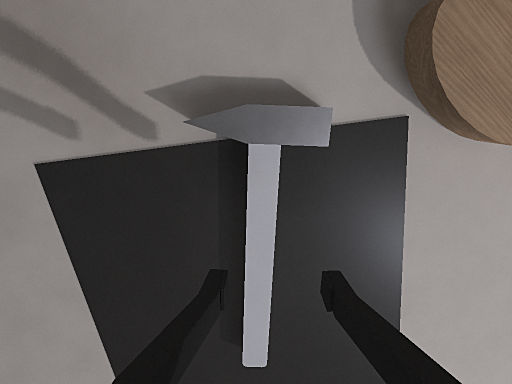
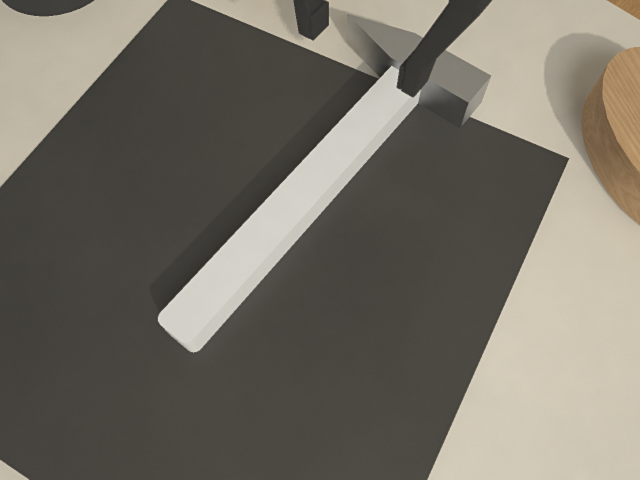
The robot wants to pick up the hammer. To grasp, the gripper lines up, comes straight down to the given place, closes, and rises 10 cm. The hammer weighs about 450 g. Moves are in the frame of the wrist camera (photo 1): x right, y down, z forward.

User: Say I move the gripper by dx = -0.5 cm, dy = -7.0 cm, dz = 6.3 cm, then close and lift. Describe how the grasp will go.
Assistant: It's held firmly, and lifts cleanly.
